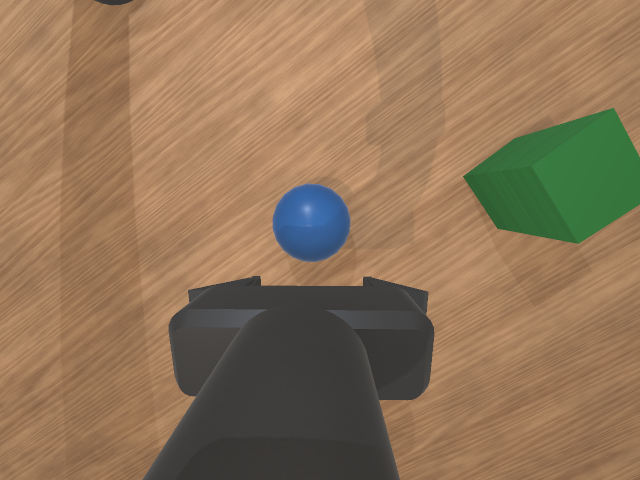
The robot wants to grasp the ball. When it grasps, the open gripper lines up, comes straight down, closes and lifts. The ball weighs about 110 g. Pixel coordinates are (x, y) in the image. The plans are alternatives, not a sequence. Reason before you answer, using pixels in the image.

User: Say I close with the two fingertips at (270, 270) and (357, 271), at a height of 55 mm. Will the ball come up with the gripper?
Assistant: Way in: clear.
Between the pads: nothing. They close 6 mm to the side of it.
Answer: No.

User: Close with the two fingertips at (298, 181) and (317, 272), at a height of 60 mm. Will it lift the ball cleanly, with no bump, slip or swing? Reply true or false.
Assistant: Way in: clear.
The fingers overlap it by 10 mm from their tips.
They meet a corner or a slope.
That's too steep for friction to hold.
Answer: false
